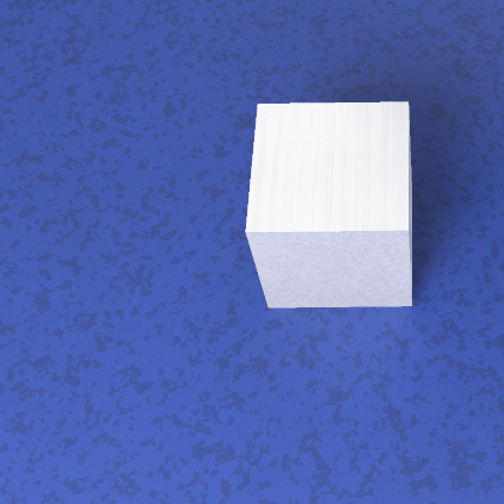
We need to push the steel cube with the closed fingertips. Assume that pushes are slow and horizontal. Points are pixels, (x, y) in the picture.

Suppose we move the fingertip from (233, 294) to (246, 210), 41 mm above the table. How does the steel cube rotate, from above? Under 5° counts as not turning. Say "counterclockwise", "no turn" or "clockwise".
clockwise
